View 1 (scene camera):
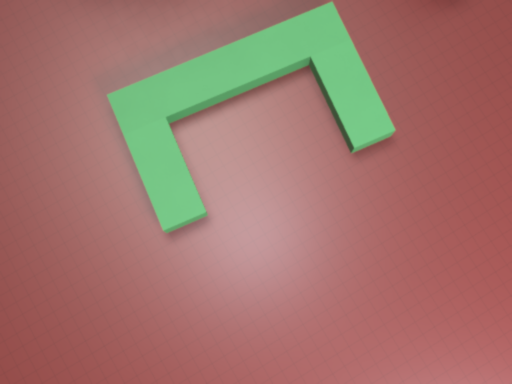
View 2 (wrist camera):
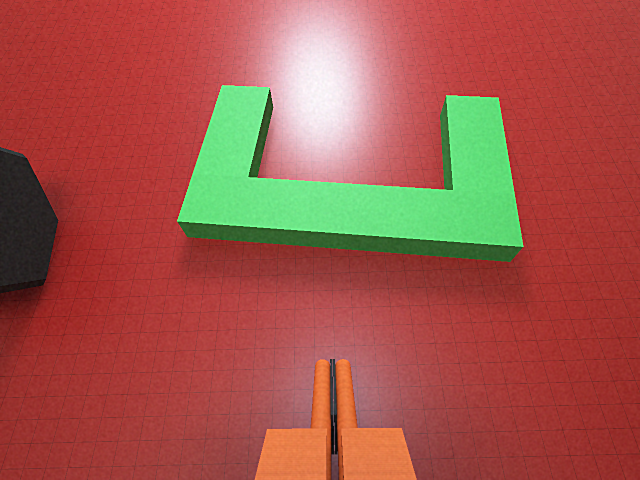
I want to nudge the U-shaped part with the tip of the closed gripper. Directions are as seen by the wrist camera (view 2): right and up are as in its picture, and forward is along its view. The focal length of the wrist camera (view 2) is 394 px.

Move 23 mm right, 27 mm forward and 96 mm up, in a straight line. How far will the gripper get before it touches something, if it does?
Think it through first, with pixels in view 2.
Path of the gripper's tip: [332, 374] to [381, 150]
Height above the table: 8 mm to 30 mm
Nothing is in the way.
Answer: All the way
